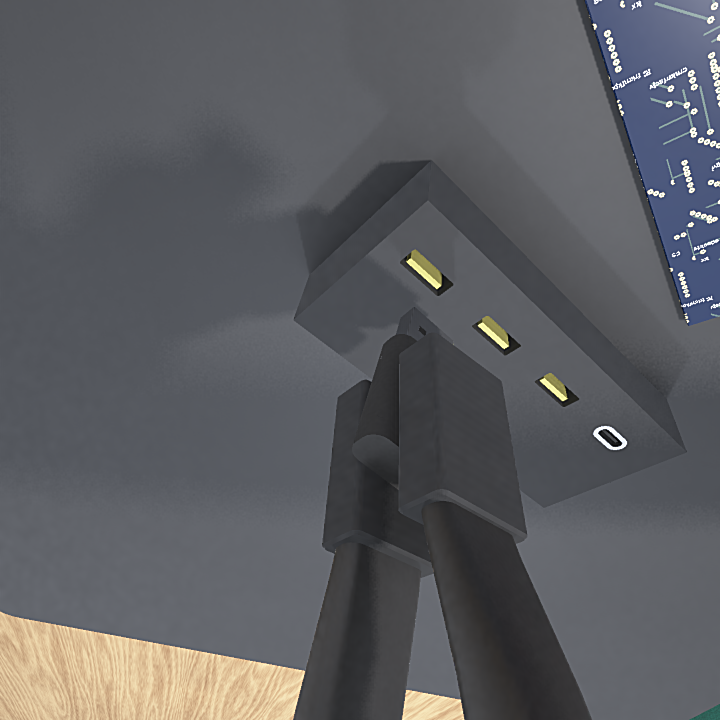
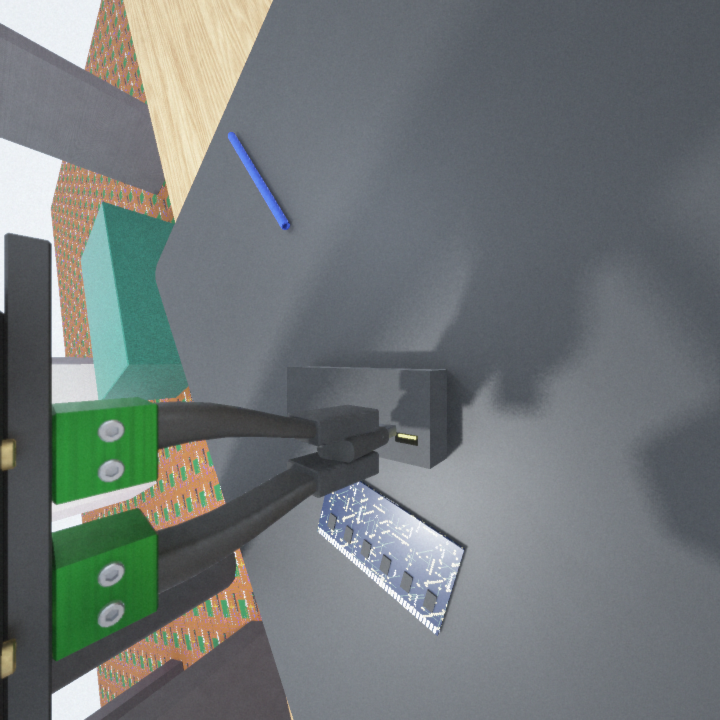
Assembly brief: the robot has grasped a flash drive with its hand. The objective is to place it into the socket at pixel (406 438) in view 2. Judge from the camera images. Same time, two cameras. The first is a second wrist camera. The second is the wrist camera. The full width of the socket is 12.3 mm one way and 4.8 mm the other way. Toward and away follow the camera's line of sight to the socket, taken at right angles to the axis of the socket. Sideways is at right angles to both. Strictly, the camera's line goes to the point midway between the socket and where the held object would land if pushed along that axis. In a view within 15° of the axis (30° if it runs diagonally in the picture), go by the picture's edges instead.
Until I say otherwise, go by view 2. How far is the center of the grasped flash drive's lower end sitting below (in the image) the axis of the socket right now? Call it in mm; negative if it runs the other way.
-7.5
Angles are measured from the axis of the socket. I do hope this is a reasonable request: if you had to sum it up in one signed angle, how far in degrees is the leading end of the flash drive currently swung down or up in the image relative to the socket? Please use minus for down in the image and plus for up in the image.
+3°
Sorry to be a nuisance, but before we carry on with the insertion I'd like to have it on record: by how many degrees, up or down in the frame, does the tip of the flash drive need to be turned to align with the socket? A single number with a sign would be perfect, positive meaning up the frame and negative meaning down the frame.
-3°
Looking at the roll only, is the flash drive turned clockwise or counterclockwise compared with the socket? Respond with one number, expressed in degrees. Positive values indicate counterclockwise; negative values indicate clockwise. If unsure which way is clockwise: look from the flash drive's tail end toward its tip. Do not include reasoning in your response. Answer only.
3
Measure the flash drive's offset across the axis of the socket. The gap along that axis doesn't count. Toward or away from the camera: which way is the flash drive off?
Away from the camera
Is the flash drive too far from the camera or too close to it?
Too far from the camera, by 3.5 mm.
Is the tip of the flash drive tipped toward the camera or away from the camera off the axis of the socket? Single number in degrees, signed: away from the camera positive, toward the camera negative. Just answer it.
6
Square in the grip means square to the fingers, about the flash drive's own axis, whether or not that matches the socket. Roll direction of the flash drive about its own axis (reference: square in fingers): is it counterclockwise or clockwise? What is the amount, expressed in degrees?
Counterclockwise, 3°
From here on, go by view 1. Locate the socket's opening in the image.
x=426, y=273
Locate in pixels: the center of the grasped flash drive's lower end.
x=427, y=329
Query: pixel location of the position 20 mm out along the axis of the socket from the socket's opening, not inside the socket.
x=422, y=332
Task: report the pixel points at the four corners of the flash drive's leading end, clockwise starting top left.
x=399, y=317, x=414, y=305, x=454, y=341, x=439, y=351
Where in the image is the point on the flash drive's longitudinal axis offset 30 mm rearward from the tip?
x=406, y=427
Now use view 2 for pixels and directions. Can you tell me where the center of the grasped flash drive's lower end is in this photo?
x=384, y=429
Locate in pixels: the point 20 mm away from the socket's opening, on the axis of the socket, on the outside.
x=382, y=448
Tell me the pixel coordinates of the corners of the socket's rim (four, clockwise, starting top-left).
x=395, y=431, x=418, y=435, x=418, y=446, x=395, y=441
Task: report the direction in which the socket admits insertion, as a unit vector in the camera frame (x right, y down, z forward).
[0.61, 0.00, 0.79]
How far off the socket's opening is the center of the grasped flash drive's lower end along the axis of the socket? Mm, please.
8.9 mm
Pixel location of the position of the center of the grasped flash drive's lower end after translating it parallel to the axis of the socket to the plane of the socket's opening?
x=394, y=425
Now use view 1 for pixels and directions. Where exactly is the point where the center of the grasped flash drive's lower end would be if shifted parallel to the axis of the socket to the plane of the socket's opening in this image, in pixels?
x=429, y=304
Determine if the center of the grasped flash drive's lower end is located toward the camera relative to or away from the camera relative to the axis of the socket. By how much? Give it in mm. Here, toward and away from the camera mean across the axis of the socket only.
Away, 8.3 mm
